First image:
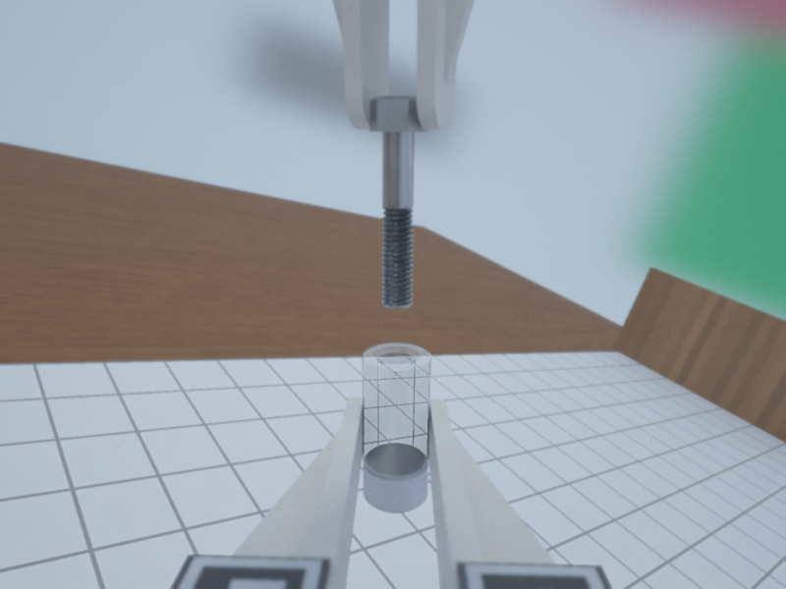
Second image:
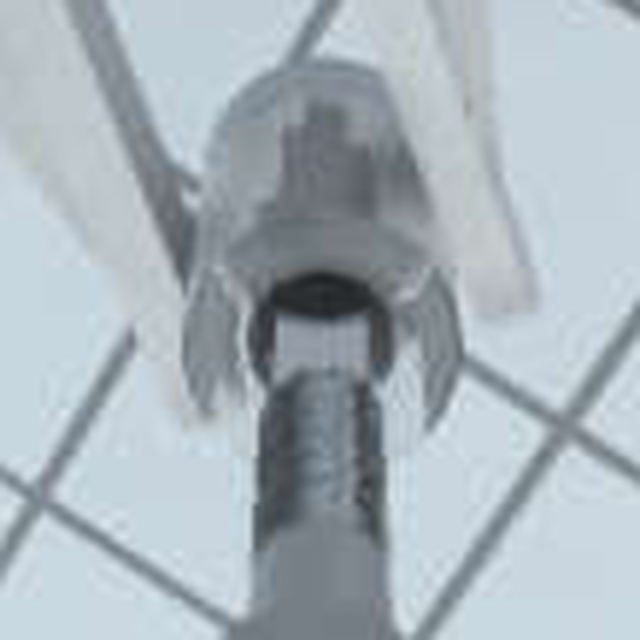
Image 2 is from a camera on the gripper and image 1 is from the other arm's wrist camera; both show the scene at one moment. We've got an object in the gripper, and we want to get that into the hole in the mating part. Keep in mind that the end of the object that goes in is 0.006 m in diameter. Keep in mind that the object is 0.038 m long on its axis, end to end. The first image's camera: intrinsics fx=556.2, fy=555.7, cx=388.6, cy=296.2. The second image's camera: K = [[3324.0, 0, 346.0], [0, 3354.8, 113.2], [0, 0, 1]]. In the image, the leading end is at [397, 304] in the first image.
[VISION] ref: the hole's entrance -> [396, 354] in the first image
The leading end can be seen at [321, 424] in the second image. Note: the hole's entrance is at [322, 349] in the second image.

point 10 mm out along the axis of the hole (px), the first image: [397, 307]
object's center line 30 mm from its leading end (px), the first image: [398, 144]
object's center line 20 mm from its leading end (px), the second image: [320, 595]
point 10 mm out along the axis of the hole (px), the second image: [321, 419]
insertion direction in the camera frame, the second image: [0.00, -0.26, 0.97]
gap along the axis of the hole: 10.6 mm
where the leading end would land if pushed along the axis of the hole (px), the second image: [322, 349]
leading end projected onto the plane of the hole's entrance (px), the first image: [396, 354]

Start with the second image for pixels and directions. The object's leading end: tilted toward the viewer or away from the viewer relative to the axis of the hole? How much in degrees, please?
0 degrees
